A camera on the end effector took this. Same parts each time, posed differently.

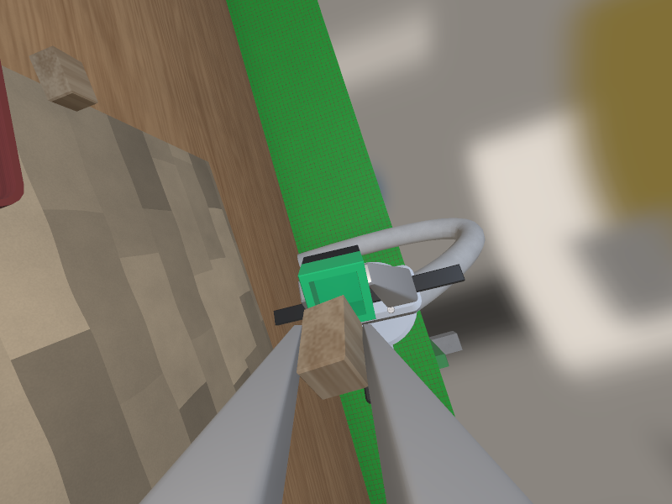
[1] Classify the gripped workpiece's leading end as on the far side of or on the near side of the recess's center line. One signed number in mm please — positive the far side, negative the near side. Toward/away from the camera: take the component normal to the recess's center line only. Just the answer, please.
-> 0

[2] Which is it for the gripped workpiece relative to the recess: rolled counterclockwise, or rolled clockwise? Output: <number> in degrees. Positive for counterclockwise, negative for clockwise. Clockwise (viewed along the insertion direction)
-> 13.7

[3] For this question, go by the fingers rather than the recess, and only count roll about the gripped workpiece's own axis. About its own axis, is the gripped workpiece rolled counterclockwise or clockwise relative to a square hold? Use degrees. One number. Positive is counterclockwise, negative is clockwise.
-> 26.9
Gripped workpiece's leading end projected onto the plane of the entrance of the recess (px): (333, 297)

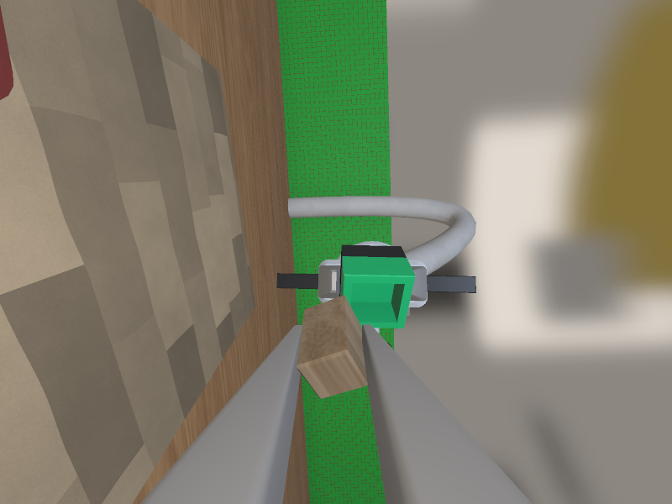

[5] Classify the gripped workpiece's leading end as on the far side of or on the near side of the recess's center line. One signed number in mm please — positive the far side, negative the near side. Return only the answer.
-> -4

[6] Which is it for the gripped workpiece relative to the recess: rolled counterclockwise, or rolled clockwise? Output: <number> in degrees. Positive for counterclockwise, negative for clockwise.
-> 26.2

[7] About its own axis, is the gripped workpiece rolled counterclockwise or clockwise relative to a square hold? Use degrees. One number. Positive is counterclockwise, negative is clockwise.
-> 24.2
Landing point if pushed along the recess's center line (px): (333, 300)

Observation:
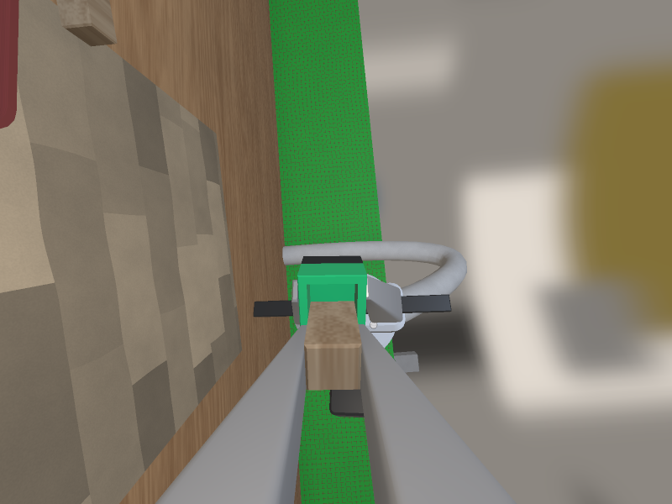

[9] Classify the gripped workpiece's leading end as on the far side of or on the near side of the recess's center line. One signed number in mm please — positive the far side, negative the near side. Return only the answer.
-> 0

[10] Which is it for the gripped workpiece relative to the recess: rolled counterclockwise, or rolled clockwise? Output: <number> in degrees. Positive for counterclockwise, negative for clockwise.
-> 0.0

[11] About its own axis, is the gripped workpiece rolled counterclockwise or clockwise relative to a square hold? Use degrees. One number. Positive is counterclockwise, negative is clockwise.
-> 0.0
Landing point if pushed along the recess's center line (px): (332, 306)

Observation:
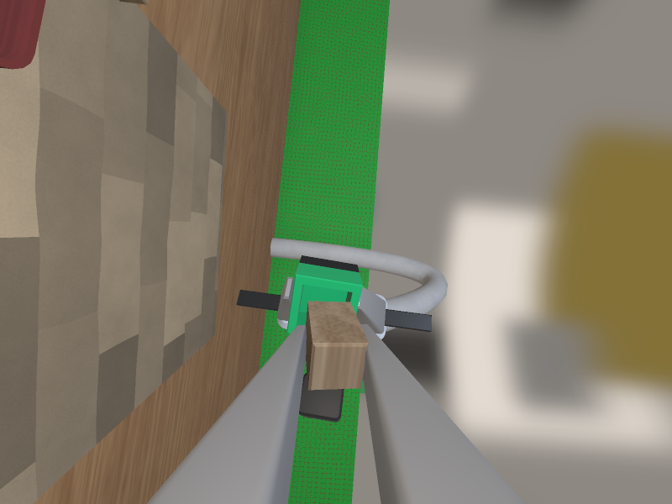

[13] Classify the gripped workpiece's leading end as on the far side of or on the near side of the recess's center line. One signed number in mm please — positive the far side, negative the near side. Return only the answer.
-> -2

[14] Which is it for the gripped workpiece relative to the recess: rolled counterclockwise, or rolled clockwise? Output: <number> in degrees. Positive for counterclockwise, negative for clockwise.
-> 4.2

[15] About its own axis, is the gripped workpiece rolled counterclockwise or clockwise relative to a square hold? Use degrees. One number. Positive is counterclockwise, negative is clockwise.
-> -6.4
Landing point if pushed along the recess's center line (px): (327, 306)

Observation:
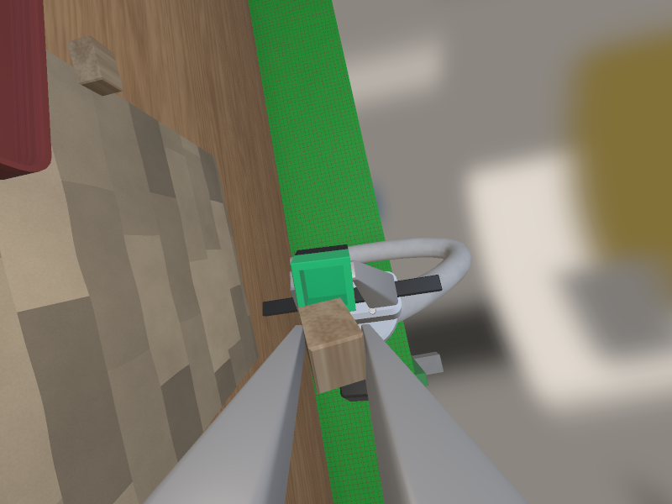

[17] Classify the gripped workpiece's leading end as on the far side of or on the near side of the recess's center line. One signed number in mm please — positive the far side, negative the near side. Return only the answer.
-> 2

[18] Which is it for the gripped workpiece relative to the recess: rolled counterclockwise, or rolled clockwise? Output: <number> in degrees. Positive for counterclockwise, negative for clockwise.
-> 1.0

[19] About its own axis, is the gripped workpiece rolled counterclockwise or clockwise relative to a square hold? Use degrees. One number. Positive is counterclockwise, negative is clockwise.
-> 7.8
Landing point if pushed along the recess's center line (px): (324, 291)

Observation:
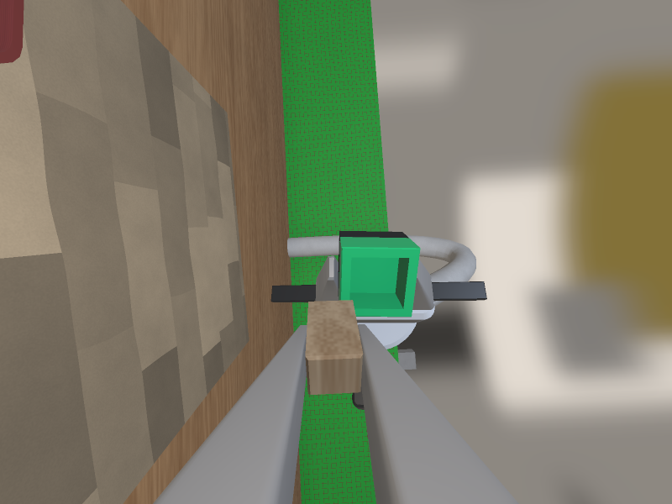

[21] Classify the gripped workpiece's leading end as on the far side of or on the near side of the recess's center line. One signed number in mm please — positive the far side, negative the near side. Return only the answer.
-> 9

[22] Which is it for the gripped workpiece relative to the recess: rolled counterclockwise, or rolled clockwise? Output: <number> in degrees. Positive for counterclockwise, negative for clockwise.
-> 1.4

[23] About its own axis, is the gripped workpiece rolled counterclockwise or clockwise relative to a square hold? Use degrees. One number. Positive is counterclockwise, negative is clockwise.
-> -0.2
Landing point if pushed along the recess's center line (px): (330, 314)

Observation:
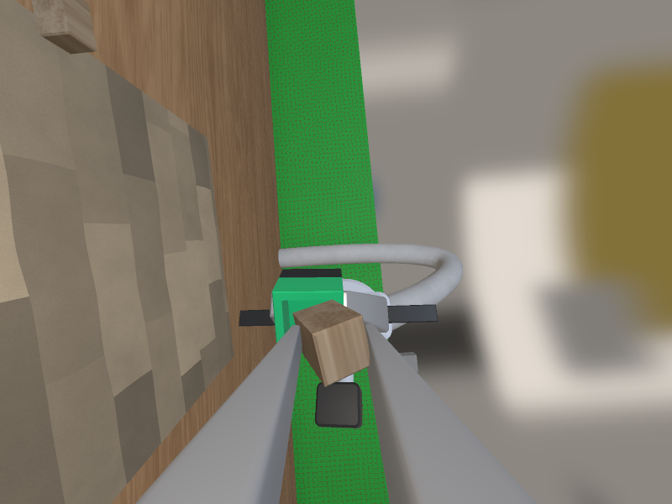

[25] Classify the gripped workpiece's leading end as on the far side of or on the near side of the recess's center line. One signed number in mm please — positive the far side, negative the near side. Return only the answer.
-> -3

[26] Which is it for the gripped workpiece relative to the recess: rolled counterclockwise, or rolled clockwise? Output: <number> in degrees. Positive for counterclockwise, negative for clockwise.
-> 10.1

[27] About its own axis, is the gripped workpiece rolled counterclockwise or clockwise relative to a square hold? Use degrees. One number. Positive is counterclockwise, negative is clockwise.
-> 13.1
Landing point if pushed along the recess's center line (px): (317, 316)

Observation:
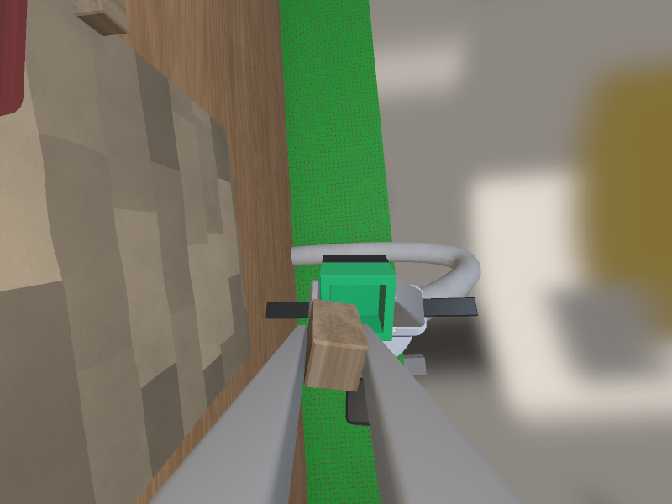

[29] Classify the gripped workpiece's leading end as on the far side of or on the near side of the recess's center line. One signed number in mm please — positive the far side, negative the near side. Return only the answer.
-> 3

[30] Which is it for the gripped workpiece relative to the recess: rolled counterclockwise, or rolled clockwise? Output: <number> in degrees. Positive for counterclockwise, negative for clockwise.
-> -11.5

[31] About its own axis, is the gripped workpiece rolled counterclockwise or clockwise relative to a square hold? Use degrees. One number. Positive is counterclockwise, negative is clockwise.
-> -11.5
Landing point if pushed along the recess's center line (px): (330, 318)
